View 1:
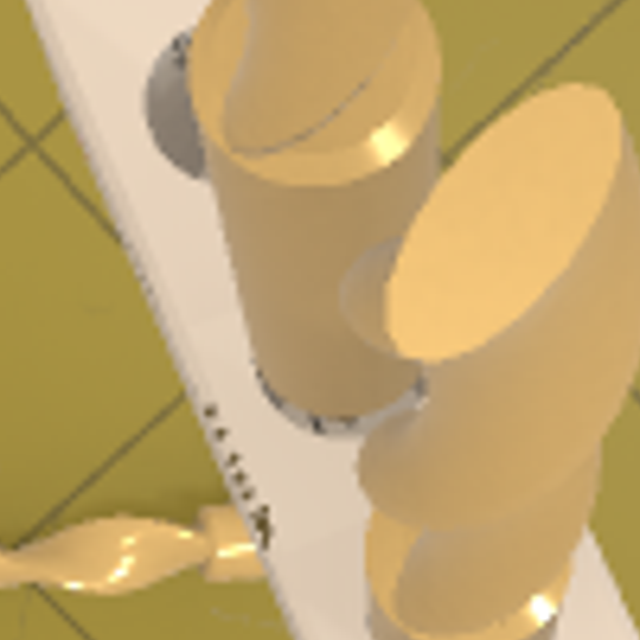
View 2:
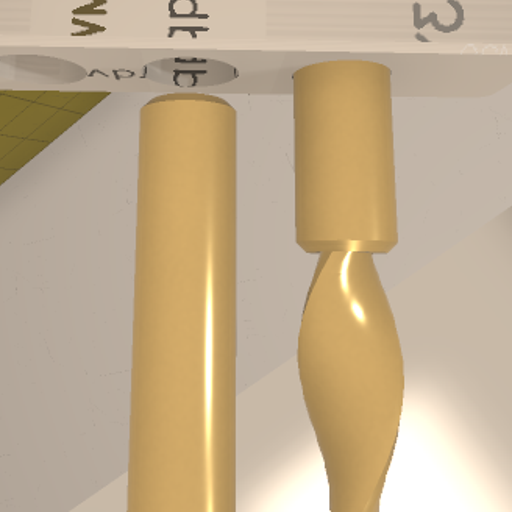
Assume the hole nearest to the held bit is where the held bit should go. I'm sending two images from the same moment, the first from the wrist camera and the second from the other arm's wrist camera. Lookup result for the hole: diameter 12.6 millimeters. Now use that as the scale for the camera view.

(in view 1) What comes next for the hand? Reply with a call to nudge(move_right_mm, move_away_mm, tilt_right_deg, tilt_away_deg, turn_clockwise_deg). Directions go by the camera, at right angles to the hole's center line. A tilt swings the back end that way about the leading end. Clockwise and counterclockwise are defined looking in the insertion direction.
nudge(0.1, -0.1, 0, 0, 0)
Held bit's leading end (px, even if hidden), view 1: (342,333)
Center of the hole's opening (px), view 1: (345,349)
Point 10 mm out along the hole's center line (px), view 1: (341,309)
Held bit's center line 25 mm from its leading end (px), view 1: (330,219)
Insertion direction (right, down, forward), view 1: [0.03, 0.22, 0.97]
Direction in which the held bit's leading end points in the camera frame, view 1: [0.04, 0.22, 0.97]
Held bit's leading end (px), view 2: (188,103)
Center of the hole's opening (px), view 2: (189,73)
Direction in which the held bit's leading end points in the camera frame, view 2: [0.01, -0.98, 0.20]
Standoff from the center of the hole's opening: 4.0 mm
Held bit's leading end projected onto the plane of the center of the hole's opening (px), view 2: (189,73)
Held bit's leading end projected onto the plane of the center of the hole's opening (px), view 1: (343,348)
